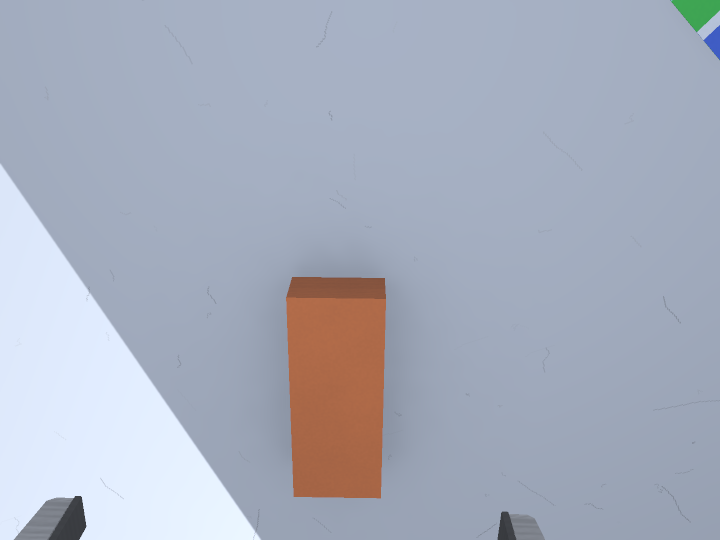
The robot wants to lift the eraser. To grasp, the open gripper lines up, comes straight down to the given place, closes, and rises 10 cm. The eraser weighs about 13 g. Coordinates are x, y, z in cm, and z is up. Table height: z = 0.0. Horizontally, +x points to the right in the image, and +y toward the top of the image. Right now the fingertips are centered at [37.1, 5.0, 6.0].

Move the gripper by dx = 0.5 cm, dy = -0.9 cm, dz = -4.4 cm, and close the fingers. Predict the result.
The fingers miss it, and close on air.

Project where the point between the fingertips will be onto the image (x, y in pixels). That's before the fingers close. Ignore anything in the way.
[335, 413]

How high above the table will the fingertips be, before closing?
1.6 cm

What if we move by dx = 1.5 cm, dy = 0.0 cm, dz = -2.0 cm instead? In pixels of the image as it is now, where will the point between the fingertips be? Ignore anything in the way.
[376, 446]
